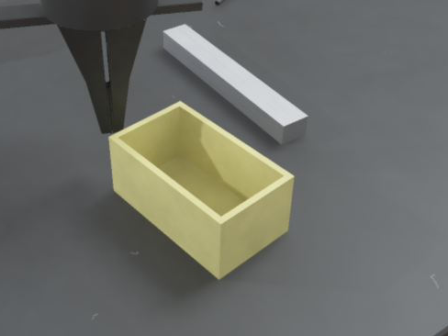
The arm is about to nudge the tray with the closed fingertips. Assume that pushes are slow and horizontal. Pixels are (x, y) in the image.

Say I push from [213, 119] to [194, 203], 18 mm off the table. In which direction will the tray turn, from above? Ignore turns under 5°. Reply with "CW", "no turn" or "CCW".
CCW
